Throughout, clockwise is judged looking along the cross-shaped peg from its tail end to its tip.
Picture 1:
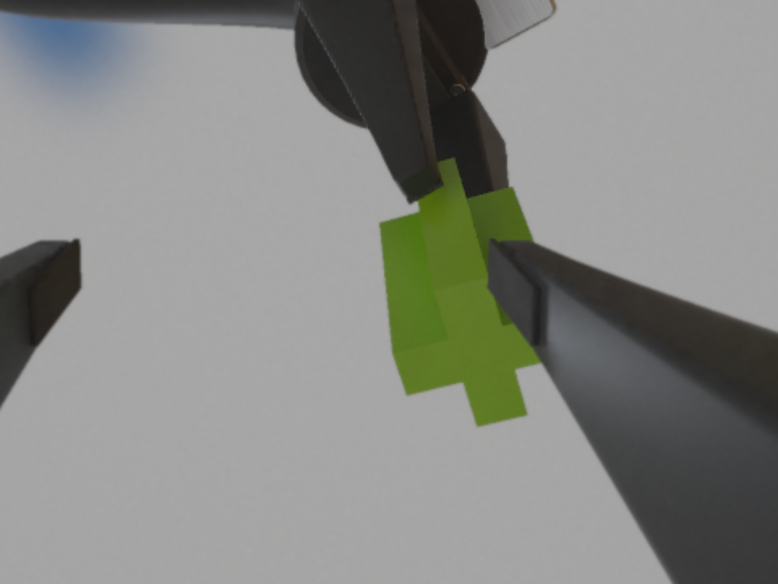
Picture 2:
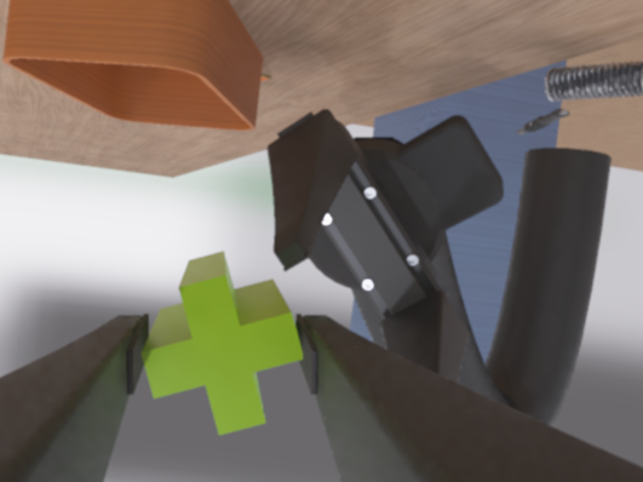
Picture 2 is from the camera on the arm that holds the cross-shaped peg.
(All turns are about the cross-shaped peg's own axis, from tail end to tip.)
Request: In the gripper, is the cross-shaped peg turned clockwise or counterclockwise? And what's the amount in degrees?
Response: counterclockwise, 15°

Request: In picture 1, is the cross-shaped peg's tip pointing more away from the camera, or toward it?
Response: toward
